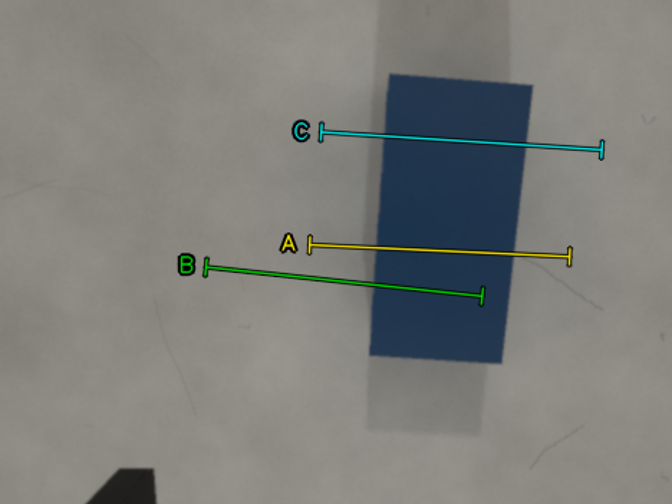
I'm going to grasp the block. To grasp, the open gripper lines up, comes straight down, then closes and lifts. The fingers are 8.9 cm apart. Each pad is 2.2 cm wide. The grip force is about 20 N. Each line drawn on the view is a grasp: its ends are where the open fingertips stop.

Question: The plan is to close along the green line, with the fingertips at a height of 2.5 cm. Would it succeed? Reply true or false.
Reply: false
